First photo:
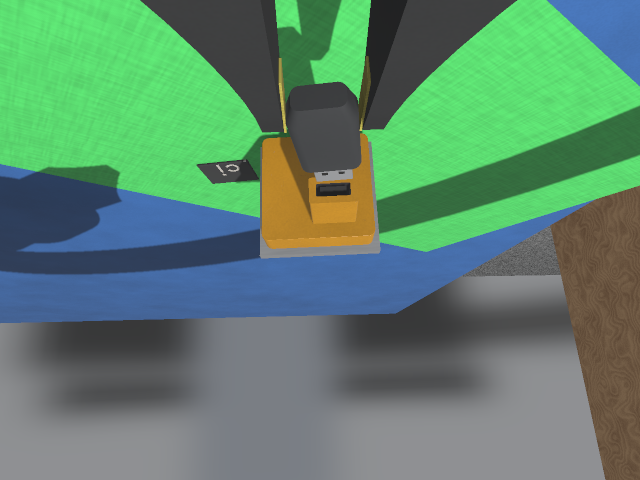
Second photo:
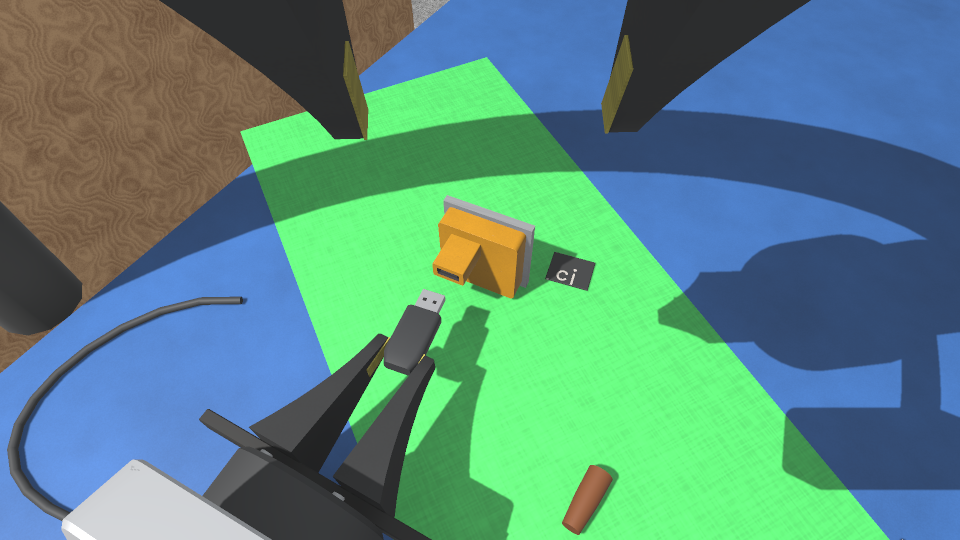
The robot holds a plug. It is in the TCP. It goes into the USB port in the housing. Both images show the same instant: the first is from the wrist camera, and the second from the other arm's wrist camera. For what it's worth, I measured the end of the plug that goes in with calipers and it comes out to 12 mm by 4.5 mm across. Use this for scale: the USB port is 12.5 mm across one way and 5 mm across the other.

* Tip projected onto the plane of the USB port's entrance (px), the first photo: (334, 191)
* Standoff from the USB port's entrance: 0.0142 m
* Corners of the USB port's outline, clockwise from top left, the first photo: (315, 183), (350, 182), (351, 195), (316, 196)
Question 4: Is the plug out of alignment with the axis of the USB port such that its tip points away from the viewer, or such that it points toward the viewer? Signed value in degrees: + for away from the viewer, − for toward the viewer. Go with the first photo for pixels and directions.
2
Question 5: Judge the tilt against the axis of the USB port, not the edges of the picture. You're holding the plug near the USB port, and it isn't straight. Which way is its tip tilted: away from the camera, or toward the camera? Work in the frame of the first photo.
away
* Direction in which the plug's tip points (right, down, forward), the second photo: [0.34, -0.75, 0.57]
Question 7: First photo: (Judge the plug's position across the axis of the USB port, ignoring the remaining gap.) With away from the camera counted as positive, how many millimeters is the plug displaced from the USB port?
-0.9 mm
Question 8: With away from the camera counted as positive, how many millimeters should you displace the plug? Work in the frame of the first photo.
0.9 mm
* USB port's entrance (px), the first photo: (333, 189)
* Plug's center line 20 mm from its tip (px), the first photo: (328, 145)
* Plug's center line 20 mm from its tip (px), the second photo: (418, 326)
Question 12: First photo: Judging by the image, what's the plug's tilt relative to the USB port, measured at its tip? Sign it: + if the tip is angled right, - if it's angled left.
5°
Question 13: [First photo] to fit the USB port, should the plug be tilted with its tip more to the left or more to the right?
left
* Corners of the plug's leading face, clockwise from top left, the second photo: (423, 288), (445, 295), (445, 300), (423, 293)
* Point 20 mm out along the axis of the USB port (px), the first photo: (332, 163)
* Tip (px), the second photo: (434, 294)
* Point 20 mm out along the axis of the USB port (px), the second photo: (429, 304)
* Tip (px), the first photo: (334, 174)
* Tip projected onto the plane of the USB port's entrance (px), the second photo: (447, 273)
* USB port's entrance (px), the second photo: (447, 274)
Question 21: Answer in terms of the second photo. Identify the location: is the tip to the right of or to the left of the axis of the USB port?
Left
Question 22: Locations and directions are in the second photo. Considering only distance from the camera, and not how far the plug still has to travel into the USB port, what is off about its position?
It is too close to the camera
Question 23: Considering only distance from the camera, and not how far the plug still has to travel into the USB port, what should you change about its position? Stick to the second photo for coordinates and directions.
Move it farther from the camera
